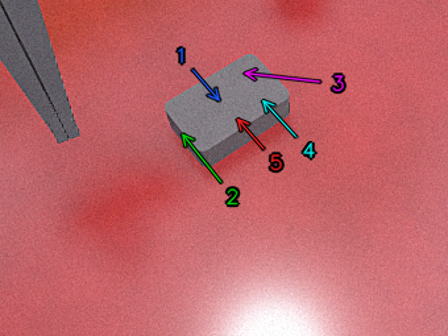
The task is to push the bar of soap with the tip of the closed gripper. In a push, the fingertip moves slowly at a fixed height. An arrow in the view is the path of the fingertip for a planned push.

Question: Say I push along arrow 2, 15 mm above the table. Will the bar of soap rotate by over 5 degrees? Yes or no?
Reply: Yes
